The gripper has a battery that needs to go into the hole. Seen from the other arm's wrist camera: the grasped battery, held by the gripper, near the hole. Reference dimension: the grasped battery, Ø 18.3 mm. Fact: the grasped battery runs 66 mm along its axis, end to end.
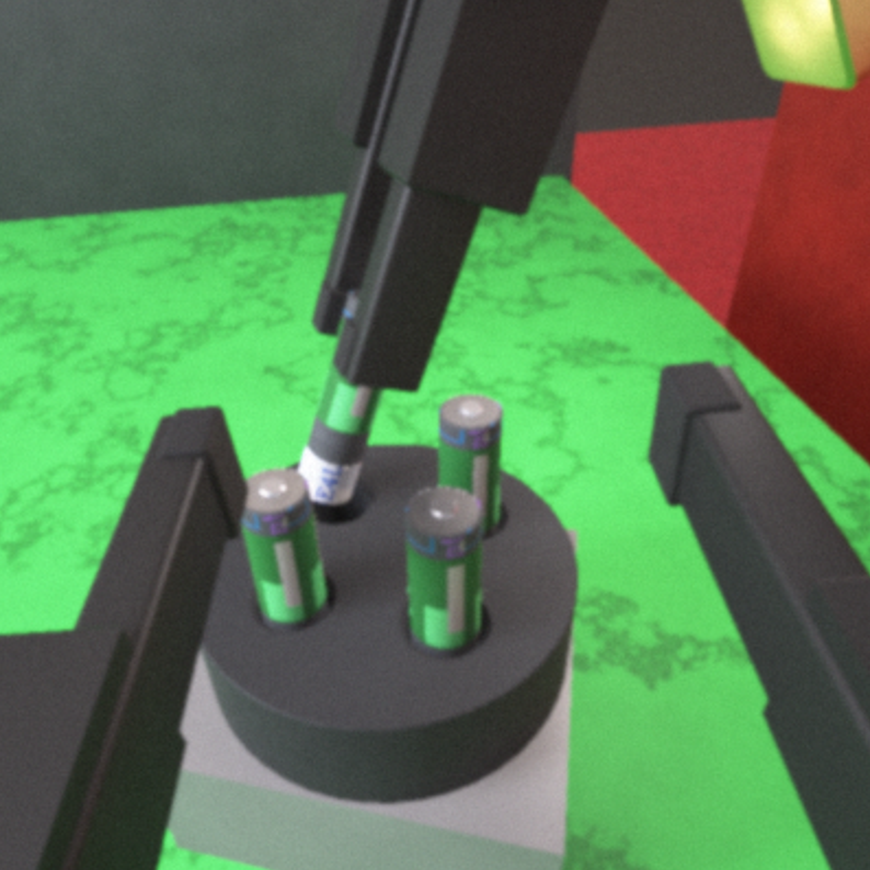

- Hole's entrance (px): [337, 499]
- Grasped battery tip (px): [323, 487]
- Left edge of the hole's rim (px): [306, 503]
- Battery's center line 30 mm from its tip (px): [348, 408]
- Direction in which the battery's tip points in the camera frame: [-0.29, 0.85, 0.45]
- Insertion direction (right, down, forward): [0.06, 0.82, 0.58]
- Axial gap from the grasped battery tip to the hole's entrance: 4 mm
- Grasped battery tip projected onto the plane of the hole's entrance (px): [325, 497]
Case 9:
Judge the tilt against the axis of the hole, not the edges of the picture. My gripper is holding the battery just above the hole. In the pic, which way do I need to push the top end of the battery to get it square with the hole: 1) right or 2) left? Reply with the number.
2
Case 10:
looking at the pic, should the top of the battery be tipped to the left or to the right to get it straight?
left
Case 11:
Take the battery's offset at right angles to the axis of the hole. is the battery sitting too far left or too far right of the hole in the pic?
too far left
